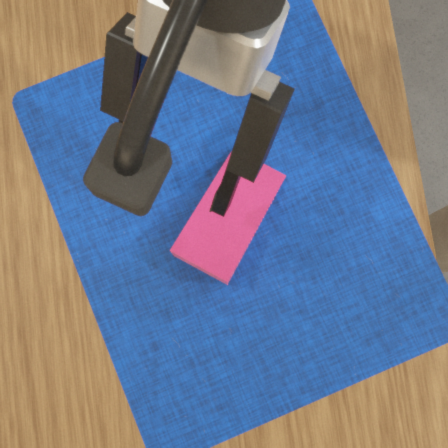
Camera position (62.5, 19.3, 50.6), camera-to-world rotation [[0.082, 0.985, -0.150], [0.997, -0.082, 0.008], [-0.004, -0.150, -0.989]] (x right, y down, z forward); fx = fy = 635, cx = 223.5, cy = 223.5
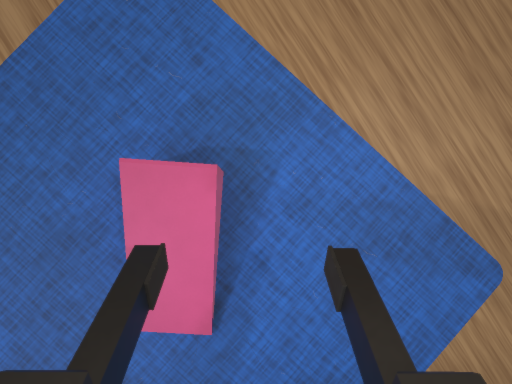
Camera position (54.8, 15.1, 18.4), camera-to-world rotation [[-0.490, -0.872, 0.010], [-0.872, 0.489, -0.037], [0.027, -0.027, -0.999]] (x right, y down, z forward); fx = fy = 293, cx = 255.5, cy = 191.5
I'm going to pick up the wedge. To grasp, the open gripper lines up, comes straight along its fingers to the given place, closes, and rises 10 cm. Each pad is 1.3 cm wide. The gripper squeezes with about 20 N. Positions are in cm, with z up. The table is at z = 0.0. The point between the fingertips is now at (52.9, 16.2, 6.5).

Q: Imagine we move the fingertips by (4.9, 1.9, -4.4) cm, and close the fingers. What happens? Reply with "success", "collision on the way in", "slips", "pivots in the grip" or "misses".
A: success

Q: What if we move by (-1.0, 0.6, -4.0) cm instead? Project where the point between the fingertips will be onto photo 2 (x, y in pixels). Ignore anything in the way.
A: (247, 264)

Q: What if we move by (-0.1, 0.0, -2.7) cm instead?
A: (247, 247)

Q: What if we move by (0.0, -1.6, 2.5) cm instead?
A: (290, 246)

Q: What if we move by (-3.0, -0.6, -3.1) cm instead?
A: (286, 291)
